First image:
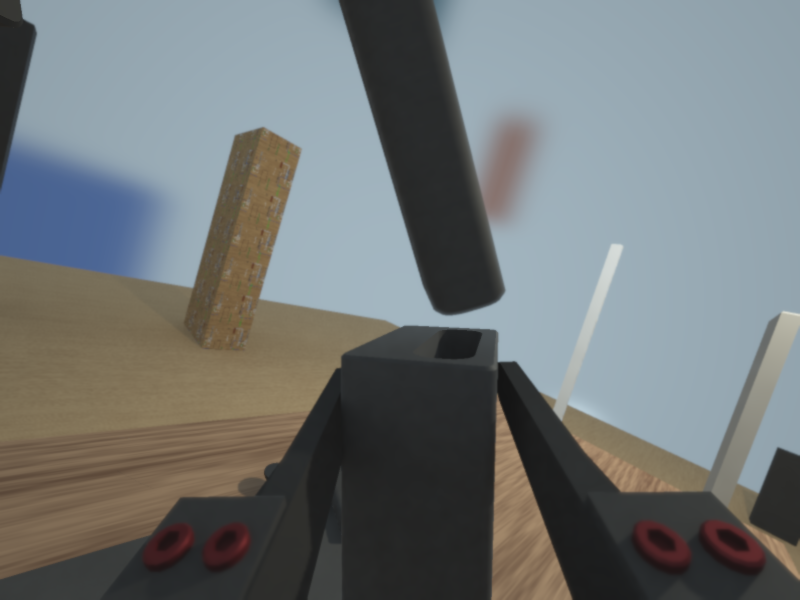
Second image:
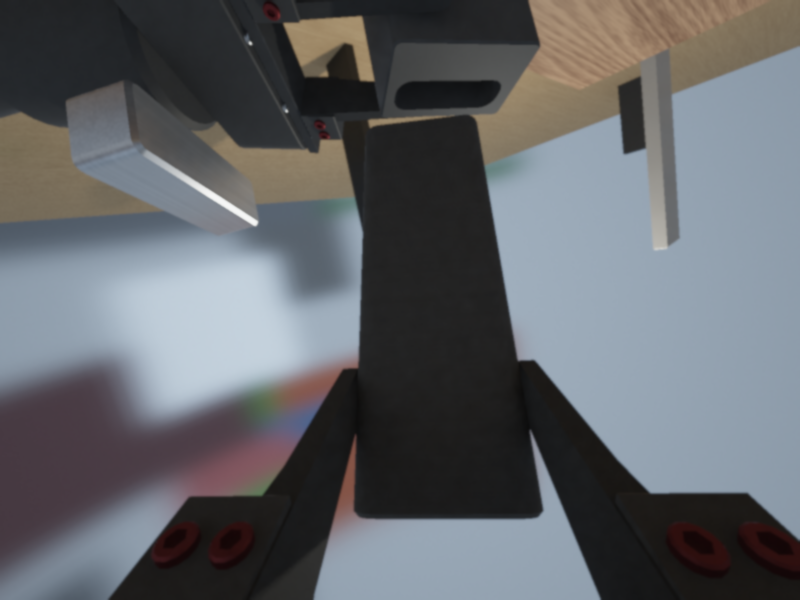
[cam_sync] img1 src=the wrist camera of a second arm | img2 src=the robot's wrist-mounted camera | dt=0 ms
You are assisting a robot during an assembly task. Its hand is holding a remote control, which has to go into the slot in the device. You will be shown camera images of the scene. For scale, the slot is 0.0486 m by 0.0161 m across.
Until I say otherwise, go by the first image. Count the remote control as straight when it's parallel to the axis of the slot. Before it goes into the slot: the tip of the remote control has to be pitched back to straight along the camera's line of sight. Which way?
Toward the lens
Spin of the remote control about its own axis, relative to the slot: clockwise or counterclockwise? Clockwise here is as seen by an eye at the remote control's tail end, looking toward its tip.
counterclockwise
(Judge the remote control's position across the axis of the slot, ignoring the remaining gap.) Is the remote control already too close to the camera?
Yes
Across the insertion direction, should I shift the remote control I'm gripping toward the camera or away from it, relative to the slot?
I should shift it away from the camera.
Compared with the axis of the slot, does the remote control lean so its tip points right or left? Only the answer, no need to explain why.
right
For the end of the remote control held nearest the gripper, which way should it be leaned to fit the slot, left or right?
right
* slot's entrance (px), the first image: (453, 340)
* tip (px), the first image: (456, 291)
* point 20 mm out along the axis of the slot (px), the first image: (454, 276)
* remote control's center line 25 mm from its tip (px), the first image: (429, 196)
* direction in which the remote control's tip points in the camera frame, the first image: [0.29, 0.94, 0.18]
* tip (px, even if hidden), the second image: (420, 133)
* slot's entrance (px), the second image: (448, 95)
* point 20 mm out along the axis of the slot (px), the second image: (457, 136)
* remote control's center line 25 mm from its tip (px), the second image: (423, 177)
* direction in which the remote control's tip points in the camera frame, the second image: [-0.02, -0.91, 0.41]
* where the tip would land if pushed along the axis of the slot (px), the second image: (413, 100)
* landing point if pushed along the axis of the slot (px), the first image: (455, 351)
